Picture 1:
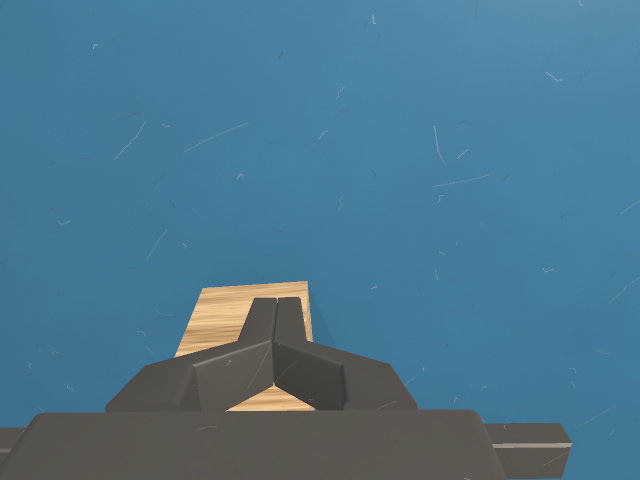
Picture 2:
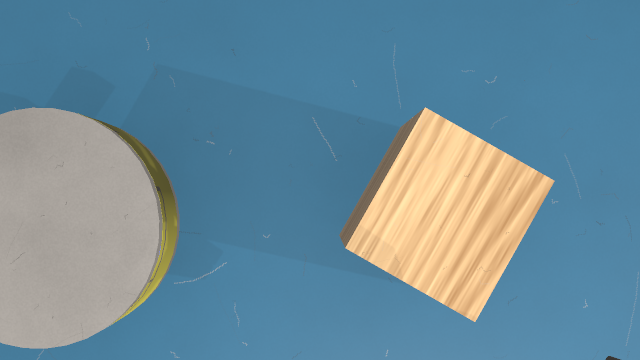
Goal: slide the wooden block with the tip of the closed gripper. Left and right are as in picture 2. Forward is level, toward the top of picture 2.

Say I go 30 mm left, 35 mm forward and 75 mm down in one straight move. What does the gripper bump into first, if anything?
The wooden block
